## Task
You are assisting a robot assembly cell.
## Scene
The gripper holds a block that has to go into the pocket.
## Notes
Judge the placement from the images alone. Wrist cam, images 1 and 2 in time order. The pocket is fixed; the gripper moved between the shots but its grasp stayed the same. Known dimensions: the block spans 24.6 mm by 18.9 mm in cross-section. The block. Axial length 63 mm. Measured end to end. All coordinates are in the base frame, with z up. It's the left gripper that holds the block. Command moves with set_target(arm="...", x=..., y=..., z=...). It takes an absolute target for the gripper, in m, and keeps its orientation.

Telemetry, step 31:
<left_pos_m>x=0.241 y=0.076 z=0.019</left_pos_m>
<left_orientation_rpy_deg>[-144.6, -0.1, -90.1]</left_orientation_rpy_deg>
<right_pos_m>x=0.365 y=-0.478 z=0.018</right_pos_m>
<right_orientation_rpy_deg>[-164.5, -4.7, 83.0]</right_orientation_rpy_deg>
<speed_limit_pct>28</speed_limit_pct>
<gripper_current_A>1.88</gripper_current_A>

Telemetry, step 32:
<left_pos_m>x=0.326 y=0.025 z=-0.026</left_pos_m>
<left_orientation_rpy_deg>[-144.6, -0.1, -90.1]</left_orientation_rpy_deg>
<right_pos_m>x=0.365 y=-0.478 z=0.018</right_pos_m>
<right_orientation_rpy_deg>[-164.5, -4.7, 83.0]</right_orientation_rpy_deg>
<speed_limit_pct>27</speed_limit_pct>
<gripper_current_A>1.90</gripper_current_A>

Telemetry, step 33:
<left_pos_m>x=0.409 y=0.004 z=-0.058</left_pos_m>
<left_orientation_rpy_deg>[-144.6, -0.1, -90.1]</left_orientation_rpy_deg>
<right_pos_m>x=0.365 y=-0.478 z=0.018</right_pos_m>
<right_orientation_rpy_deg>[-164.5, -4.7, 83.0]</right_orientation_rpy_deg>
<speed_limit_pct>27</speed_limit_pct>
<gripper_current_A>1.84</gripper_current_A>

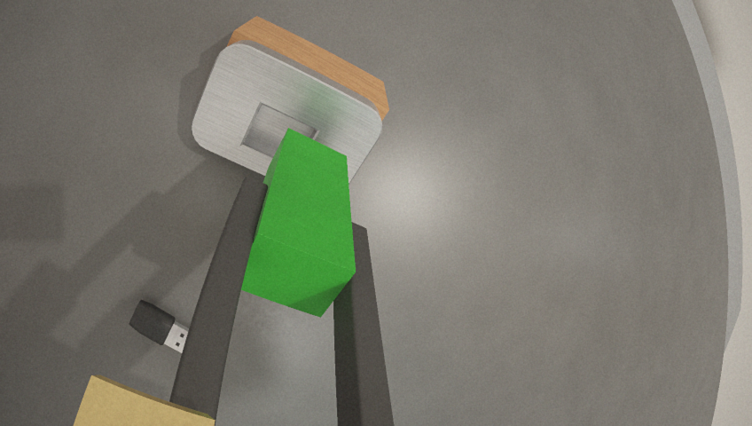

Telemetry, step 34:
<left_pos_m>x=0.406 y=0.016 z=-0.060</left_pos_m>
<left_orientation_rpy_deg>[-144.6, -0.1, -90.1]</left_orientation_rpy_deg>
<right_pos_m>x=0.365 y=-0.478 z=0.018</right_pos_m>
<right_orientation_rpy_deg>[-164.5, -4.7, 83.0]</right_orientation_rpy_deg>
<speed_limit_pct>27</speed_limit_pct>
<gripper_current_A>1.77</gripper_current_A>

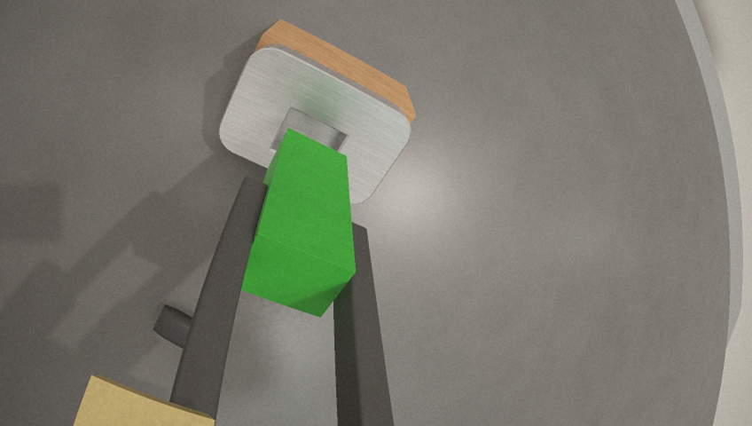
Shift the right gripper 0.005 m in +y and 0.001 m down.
set_target(arm="right", x=0.365, y=-0.473, z=0.017)

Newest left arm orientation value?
[-144.6, -0.1, -90.1]
